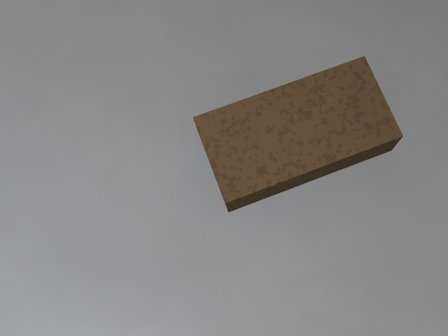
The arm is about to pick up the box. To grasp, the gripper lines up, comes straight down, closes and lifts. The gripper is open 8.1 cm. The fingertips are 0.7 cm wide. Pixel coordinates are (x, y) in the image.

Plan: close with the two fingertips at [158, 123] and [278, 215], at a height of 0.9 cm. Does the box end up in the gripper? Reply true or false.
false
